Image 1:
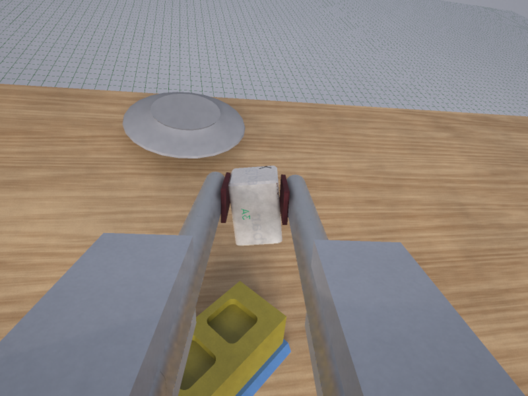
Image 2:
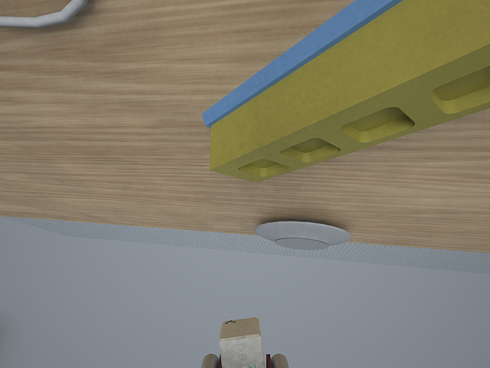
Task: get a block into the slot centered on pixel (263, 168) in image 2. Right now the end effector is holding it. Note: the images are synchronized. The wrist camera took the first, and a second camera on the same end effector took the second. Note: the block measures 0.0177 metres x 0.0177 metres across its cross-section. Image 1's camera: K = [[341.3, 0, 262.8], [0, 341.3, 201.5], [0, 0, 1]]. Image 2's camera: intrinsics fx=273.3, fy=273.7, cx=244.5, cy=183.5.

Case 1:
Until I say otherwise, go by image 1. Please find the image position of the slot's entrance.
(232,319)
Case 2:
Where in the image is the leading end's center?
(259,234)
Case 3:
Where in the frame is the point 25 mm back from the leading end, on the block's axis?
(253,175)
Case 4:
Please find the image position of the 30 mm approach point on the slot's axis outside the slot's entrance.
(231,286)
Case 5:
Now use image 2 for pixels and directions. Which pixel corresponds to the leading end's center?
(239,327)
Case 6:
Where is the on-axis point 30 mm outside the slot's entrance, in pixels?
(264,221)
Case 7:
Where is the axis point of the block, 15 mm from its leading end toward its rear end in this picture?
(244,362)
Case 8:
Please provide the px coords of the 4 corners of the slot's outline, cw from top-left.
(235,169), (263,157), (291,167), (263,177)
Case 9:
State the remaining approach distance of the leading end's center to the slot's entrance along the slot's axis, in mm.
78.7 mm
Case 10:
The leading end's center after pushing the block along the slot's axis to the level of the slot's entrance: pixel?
(240,160)
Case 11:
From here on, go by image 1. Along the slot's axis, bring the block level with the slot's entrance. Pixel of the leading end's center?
(254,339)
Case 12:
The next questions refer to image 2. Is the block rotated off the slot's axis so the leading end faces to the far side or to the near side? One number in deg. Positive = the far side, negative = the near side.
-14
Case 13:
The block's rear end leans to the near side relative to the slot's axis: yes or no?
no
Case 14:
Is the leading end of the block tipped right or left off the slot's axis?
left
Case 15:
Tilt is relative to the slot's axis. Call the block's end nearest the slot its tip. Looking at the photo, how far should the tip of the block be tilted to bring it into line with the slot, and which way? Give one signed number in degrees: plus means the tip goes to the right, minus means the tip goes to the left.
7°
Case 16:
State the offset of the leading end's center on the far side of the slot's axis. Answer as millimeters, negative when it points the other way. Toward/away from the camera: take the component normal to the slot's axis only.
-12.1
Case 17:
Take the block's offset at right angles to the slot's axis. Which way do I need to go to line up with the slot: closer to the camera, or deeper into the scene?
Deeper into the scene.
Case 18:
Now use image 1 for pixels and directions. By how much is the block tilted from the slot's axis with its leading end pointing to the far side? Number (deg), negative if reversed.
-14
